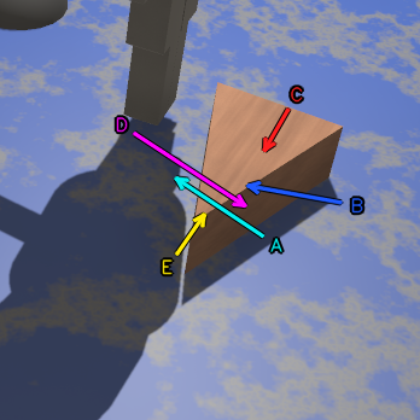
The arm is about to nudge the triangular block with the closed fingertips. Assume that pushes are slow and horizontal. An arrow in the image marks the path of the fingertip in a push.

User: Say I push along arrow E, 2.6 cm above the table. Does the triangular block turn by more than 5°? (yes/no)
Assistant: no
